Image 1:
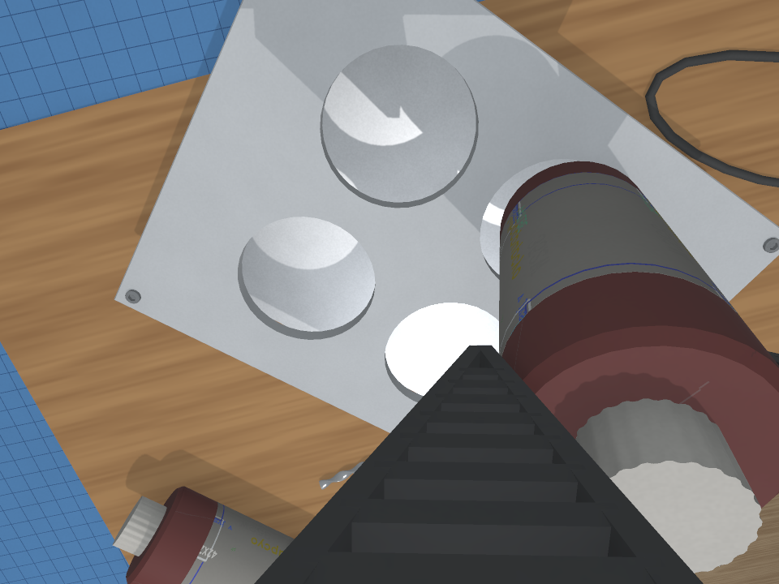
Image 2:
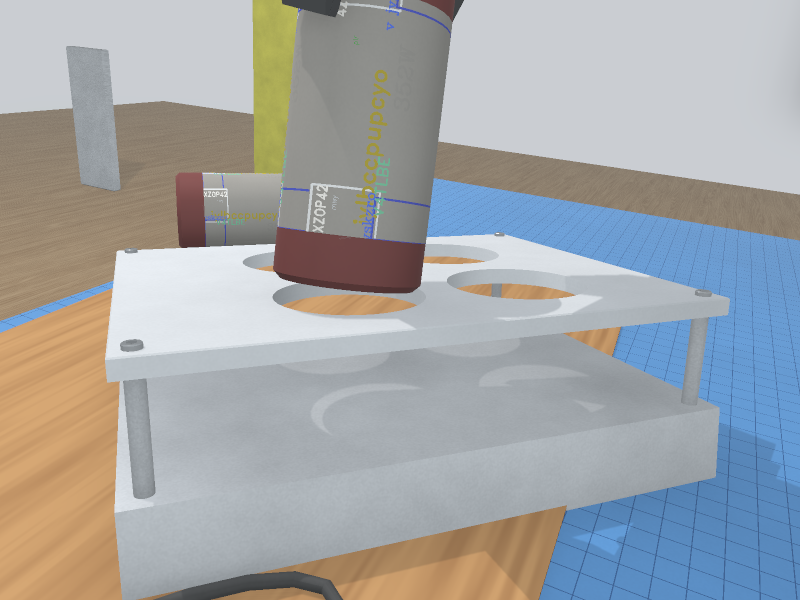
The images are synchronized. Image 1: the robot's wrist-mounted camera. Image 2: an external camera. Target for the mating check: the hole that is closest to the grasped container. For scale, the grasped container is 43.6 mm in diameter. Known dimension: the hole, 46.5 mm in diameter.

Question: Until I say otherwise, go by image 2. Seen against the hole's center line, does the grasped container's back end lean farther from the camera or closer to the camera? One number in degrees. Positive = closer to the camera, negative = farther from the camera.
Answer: -8

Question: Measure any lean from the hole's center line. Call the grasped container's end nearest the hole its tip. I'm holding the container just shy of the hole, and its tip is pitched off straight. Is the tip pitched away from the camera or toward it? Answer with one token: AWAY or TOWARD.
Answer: TOWARD

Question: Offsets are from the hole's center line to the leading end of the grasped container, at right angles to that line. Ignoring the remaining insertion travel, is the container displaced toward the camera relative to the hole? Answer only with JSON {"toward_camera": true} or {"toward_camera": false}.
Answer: {"toward_camera": true}

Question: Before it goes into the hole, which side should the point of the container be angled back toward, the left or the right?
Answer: It should be angled back toward the right.
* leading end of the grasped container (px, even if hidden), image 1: [571, 229]
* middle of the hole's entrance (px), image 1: [553, 231]
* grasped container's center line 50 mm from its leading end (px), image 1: [597, 308]
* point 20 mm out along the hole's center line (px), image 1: [571, 257]
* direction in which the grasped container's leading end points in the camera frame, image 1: [0.18, -0.46, 0.87]
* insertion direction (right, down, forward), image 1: [0.01, -0.47, 0.88]
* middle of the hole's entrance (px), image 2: [349, 294]
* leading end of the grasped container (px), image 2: [346, 283]
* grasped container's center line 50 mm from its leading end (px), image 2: [365, 111]
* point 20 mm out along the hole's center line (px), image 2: [349, 229]
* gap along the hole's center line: 4.6 mm
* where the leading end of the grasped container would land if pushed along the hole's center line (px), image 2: [346, 298]
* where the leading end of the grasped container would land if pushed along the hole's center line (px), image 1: [567, 224]

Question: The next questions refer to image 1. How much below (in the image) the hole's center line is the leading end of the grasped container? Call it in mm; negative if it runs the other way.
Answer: -2.4

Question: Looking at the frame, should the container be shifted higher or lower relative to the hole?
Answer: Lower
